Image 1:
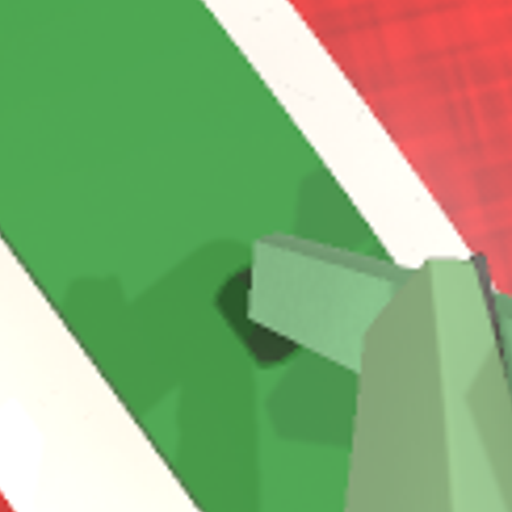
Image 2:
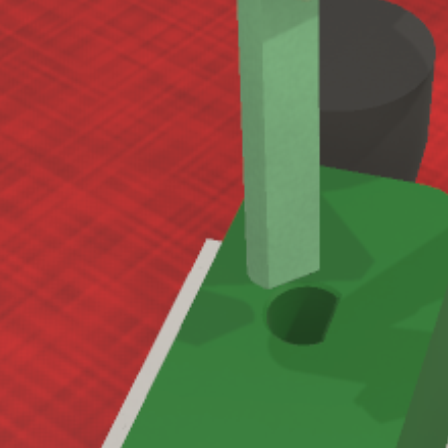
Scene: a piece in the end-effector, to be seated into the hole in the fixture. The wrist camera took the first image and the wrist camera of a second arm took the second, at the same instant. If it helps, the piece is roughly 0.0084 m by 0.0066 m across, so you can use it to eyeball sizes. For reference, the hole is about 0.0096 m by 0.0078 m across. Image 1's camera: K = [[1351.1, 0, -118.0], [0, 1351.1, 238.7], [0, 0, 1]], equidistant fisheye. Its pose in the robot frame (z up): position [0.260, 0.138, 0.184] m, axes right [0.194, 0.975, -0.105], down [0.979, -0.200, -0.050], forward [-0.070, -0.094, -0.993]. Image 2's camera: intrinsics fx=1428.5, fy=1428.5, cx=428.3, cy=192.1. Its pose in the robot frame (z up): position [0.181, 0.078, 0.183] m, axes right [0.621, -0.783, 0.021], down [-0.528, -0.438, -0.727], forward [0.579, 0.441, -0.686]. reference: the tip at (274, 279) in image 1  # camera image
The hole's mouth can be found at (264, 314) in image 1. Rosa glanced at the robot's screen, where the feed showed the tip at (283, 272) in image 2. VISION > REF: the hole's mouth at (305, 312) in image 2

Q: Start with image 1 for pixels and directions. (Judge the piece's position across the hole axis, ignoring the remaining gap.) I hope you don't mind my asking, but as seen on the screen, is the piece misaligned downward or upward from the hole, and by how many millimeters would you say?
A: Upward, 3.2 mm
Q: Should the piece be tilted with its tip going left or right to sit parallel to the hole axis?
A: right
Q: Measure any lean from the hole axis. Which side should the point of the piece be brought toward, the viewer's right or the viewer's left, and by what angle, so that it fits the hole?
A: The viewer's right, 8°
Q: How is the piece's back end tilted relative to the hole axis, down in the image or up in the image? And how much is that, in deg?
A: down, 8°
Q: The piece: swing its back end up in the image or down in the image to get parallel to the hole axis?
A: up
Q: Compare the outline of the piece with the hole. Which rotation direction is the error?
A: Clockwise
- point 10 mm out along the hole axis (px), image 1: (283, 315)
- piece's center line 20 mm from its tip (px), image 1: (356, 310)
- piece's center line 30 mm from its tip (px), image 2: (278, 39)
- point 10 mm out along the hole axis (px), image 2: (302, 255)
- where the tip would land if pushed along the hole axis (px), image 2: (287, 328)
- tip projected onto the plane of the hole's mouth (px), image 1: (256, 281)
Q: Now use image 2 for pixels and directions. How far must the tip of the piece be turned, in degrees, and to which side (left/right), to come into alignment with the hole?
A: 2 degrees, right
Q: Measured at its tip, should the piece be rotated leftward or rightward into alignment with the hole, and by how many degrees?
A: Rightward, 2°
